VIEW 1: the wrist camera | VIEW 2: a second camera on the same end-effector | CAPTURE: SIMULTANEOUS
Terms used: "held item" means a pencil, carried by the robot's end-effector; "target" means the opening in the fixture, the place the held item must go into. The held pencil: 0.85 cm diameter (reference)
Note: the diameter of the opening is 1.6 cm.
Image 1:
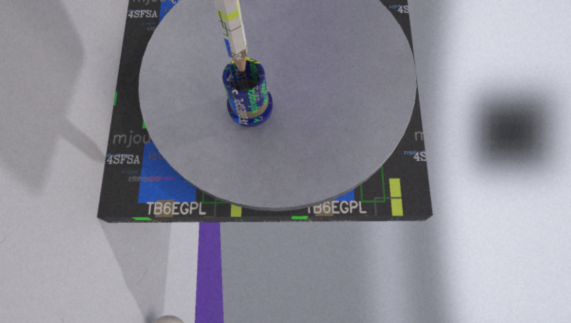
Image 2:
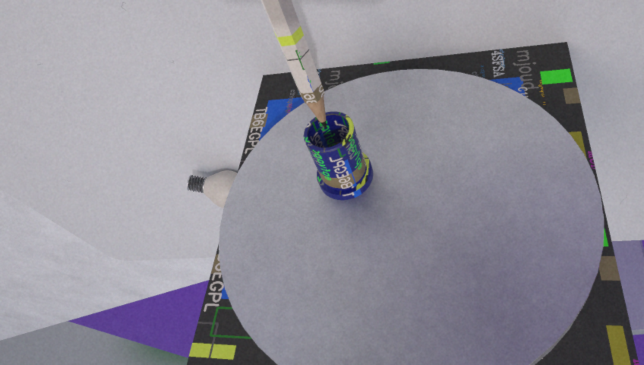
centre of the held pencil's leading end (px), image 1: (243, 74)
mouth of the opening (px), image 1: (243, 75)
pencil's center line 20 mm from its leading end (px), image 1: (237, 47)
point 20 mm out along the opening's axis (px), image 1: (237, 49)
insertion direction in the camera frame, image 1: [0.02, 0.33, 0.94]
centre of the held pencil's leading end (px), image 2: (325, 127)
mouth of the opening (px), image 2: (328, 130)
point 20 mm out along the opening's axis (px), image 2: (313, 92)
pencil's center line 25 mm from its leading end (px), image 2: (306, 77)
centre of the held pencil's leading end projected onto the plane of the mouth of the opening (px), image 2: (326, 130)
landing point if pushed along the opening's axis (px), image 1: (243, 76)
